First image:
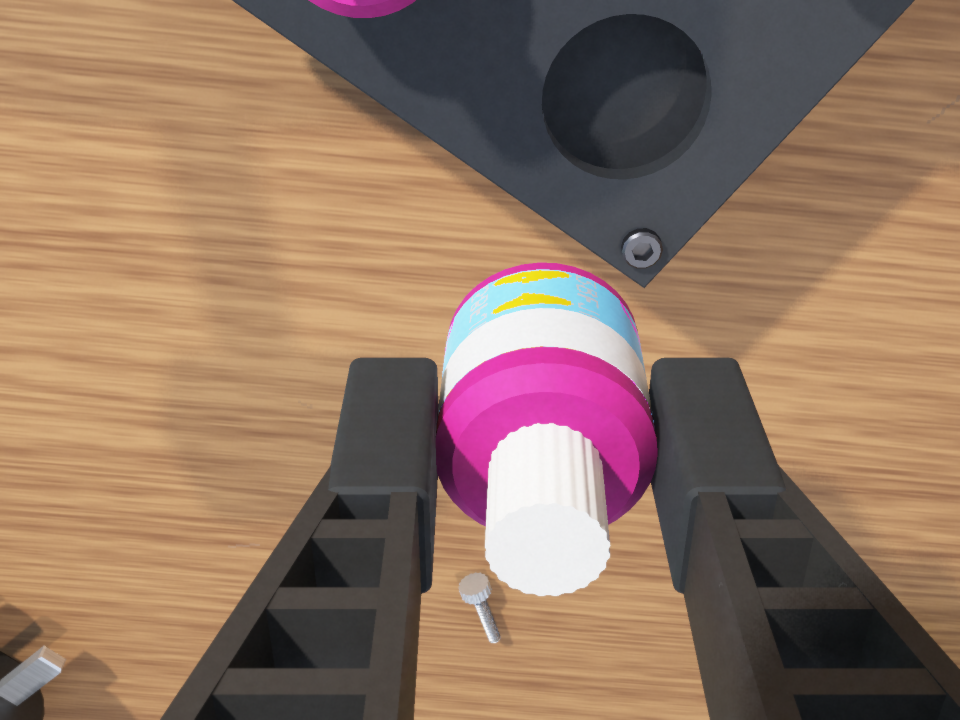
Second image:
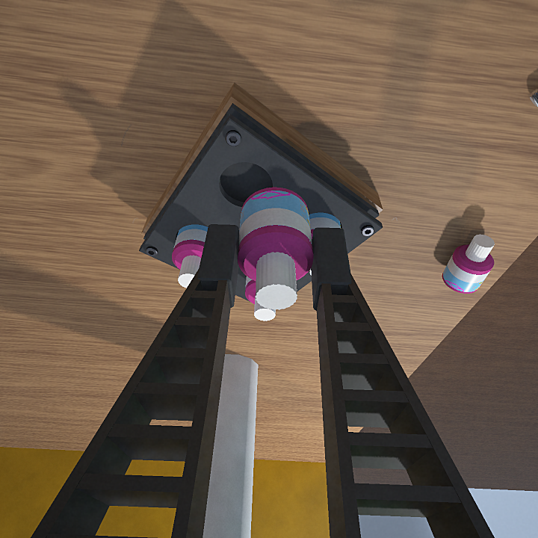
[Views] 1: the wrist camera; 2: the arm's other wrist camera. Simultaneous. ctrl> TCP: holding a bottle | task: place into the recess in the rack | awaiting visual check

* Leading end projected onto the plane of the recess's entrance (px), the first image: x=532, y=207
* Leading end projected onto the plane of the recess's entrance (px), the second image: x=275, y=152
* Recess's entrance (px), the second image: x=246, y=186
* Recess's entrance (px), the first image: x=626, y=100
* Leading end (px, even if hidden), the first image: x=542, y=339
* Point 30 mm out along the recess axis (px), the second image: x=241, y=230
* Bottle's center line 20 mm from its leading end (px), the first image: x=544, y=437
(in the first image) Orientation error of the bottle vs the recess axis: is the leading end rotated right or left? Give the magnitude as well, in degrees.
1 degree right
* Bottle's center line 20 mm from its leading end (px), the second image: x=275, y=252
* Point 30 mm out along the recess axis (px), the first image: x=653, y=181
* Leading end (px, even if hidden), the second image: x=274, y=211
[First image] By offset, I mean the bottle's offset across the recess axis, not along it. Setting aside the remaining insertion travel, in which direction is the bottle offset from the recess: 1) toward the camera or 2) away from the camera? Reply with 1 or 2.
2
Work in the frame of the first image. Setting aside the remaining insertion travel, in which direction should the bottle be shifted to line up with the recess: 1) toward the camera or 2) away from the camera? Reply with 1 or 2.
1
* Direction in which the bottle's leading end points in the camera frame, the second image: [-0.01, -0.74, 0.67]
